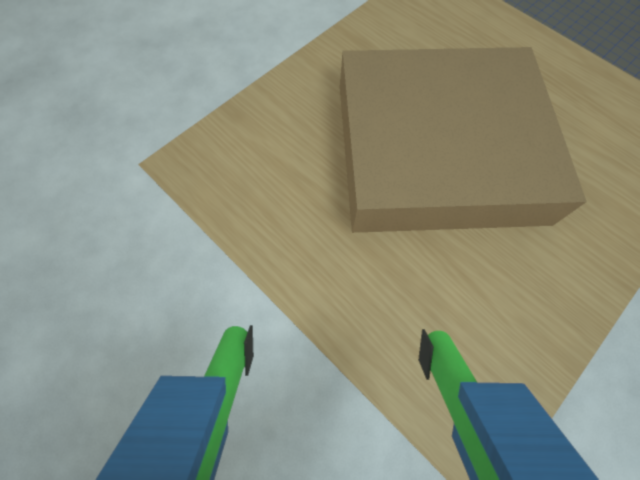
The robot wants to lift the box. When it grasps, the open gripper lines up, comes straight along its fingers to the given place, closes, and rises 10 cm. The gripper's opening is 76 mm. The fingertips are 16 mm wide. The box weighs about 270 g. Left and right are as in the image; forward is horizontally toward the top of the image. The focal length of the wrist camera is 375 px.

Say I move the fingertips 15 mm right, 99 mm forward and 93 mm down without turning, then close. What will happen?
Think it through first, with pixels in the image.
Open fingertips: (299, 227) and (395, 229)
Their height above the table: 10 mm
Way in: a finger hits the box at (398, 221).
Answer: A finger hits the box on the way in.

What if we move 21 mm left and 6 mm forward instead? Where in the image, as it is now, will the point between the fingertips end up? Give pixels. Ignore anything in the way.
(292, 328)

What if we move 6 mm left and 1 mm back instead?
(324, 344)
